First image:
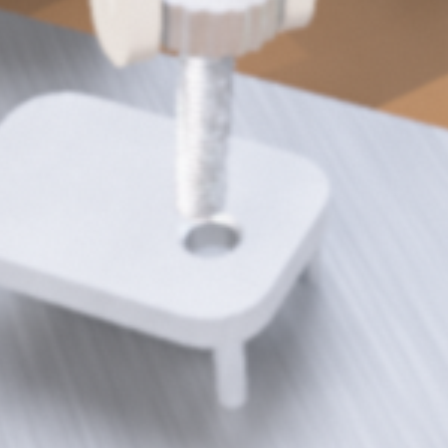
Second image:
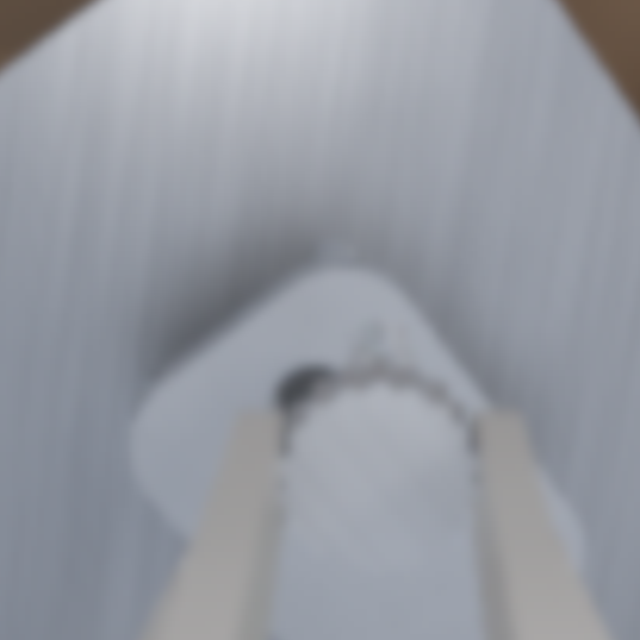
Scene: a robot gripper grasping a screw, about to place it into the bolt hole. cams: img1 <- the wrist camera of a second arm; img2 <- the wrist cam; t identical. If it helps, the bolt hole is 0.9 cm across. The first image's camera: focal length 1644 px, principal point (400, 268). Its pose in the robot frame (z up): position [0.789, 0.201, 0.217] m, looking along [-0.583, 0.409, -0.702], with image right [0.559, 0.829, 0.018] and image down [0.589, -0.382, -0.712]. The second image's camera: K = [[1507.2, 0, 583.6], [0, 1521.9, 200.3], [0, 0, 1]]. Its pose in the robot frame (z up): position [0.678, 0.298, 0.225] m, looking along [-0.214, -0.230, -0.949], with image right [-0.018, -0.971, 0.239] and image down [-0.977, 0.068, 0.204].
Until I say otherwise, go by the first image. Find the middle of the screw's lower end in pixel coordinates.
(200, 206)
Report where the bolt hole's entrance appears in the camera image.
(211, 235)
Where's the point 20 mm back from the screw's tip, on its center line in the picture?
(205, 97)
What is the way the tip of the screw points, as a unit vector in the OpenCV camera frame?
[-0.11, 0.75, 0.65]
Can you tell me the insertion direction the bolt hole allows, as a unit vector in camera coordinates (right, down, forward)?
[-0.02, 0.71, 0.70]
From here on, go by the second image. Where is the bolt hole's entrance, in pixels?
(312, 401)
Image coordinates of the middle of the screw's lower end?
(381, 349)
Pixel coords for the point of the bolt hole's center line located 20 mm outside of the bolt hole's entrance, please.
(323, 456)
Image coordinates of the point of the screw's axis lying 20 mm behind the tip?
(380, 406)
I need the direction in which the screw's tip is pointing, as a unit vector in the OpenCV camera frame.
[-0.13, -0.21, 0.97]
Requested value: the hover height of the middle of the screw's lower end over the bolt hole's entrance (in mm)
20 mm
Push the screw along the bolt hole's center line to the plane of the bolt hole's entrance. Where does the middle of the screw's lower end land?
(364, 304)
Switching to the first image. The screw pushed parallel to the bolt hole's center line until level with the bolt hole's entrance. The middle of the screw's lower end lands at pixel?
(208, 299)
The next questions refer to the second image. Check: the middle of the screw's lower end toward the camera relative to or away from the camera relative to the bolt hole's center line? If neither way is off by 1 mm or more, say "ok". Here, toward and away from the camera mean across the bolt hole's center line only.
toward
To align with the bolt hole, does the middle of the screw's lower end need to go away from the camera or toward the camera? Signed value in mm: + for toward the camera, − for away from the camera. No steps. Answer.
-11
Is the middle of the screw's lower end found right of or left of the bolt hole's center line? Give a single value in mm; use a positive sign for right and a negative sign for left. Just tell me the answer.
10
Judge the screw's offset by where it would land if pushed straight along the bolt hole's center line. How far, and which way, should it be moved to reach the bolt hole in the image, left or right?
10 mm left
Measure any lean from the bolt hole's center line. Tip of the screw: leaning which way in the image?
Right
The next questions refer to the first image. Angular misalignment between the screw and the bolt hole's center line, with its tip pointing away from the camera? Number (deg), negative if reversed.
-3
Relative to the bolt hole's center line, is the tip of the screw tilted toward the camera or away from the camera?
toward
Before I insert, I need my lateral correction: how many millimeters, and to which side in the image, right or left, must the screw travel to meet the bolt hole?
1 mm, right
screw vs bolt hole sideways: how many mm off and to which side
1 mm, left
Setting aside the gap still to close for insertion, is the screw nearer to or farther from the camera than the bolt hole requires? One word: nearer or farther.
nearer
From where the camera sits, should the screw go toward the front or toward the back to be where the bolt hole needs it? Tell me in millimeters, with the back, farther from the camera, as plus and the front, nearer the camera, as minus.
+15 mm
